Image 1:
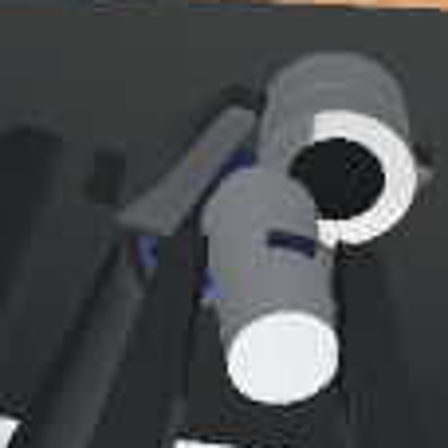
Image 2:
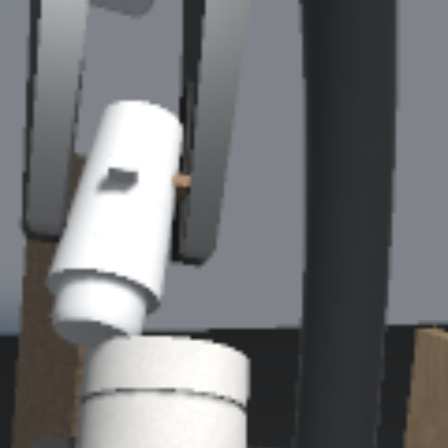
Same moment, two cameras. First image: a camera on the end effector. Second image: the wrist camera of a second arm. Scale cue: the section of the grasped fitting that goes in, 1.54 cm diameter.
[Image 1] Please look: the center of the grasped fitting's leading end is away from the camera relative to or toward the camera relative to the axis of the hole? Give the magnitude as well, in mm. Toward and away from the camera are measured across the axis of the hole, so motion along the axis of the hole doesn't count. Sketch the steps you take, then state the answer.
Image 1: tip at x=255, y=198, hole at x=336, y=180
Image 2: tip at x=93, y=335, hole at x=166, y=357
Let g be the gap along the axis, d the offset away from image 1's camera, and s the offset to the right in image 1
s ≈ -14.2 mm
In image 1 it looks 2.7 mm out along the axis: 0.55 g + 0.83 d + 0.06 s = 2.7
In image 2 it looks 3.1 mm out along the axis: 0.97 g + 0.23 d - 0.08 s = 3.1
Solving: g = 1.2 mm, d = 3.5 mm
So: Away, 3.5 mm
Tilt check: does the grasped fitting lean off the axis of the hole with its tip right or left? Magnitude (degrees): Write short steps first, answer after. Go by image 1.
Tip at x=255, y=198
30 mm back along its center line: x=274, y=302
If it were straight, that would be at x=245, y=312
The difference has a component of 28.5 px right
At about 6.63 px/mm, that's 28.5 / 6.63 = 4.3 mm
Its back end leans asin(4.3 / 30) = 8° that way, so its tip points left
So: Left, 8°
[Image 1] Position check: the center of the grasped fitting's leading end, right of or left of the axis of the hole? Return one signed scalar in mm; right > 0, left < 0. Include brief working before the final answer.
Tip at x=255, y=198, hole at x=336, y=180
Gap along the axis ≈ 1.2 mm
Pushed straight in, it lands at x=255, y=195
Its miss has a component of 79.8 px left
Scale that way ≈ 5.61 px/mm
Offset = 79.8 / 5.61 = 14.2 mm
So: -14.2
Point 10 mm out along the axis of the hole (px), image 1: x=337, y=213
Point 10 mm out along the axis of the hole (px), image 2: x=169, y=303
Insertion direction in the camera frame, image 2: [-0.04, 0.92, -0.39]
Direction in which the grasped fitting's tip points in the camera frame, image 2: [-0.15, 0.87, -0.48]
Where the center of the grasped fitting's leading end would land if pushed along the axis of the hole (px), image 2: x=93, y=342
